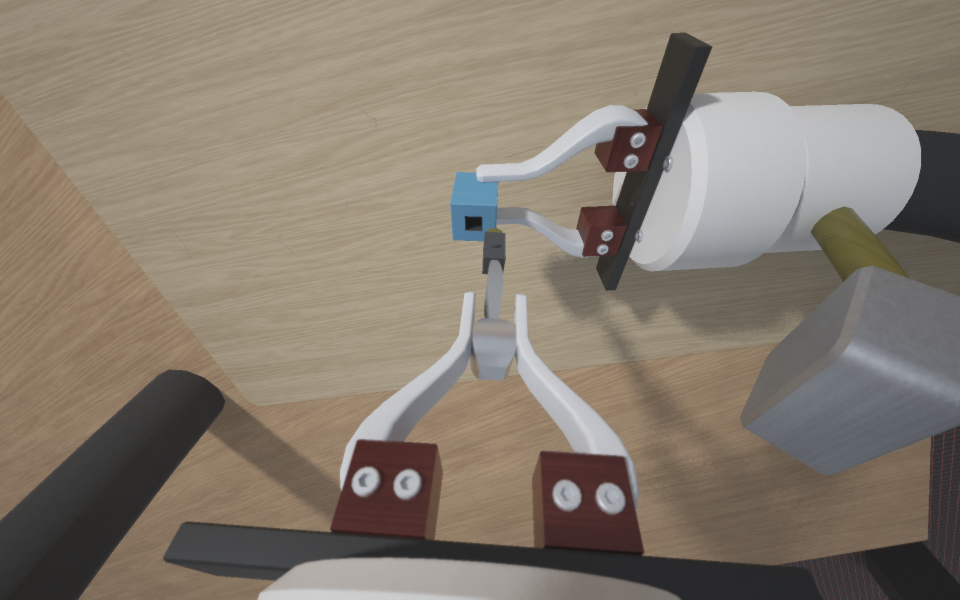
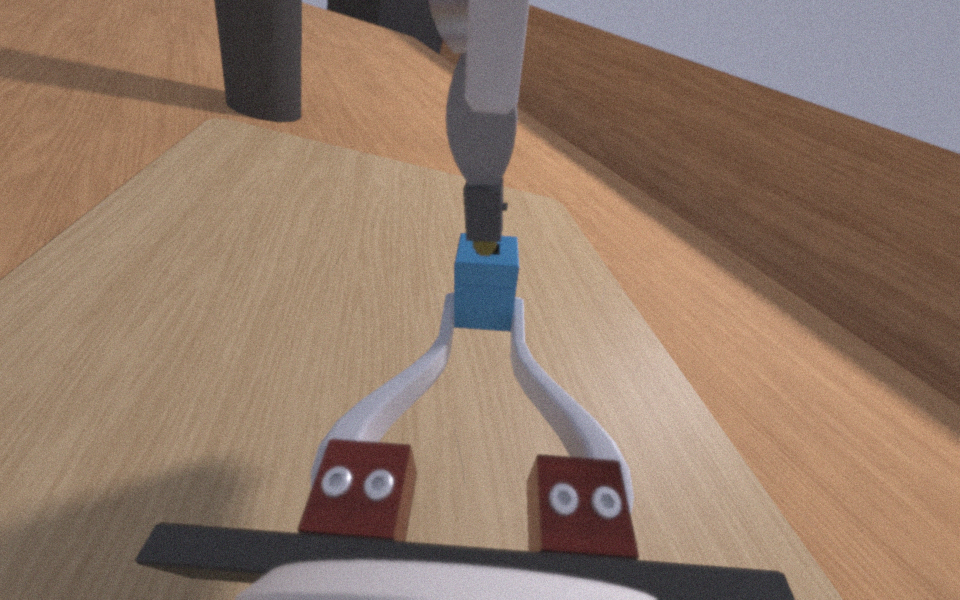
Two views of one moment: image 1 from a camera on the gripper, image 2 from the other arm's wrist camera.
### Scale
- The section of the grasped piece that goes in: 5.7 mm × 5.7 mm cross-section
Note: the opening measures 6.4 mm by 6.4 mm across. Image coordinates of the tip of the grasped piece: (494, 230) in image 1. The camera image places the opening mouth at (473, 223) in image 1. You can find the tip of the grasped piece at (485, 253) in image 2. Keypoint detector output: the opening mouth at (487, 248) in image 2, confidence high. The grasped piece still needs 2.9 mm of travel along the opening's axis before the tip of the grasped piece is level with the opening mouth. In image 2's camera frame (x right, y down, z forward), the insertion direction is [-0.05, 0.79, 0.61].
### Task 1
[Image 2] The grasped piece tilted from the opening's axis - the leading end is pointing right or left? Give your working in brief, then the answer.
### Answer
Leading end at (485, 253)
30 mm back along its center line: (482, 130)
If it were straight, that would be at (493, 130)
The difference has a component of 11.3 px left
At about 4.77 px/mm, that's 11.3 / 4.77 = 2.4 mm
Its back end leans asin(2.4 / 30) = 5° that way, so its leading end points right
Answer: right
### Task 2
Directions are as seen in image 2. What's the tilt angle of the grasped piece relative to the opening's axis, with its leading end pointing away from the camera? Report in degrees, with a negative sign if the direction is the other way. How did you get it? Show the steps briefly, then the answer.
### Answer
Leading end at (485, 253)
30 mm back along its center line: (482, 130)
If it were straight, that would be at (493, 130)
The difference has a component of 1.0 px towards the camera
At about 1.16 px/mm, that's 1.0 / 1.16 = 0.9 mm
Its back end leans asin(0.9 / 30) = 2° that way, so its leading end points away from the camera
Answer: 2
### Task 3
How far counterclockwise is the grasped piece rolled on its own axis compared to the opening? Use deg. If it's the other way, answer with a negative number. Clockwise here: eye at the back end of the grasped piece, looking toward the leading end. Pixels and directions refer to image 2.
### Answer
-4
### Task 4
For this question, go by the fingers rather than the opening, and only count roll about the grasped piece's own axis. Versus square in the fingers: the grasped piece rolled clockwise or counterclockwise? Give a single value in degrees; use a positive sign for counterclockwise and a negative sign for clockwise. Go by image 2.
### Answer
-4
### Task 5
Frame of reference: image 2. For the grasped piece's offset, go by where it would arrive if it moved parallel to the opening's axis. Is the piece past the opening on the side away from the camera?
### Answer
No
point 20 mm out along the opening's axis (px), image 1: (469, 258)
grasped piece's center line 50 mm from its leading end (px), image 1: (492, 343)
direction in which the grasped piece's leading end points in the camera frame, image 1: [0.03, -0.79, 0.61]
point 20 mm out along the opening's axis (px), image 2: (492, 178)
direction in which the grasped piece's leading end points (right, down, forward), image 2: [0.03, 0.77, 0.63]
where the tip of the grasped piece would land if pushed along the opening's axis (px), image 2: (484, 263)
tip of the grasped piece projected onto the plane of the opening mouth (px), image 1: (494, 225)
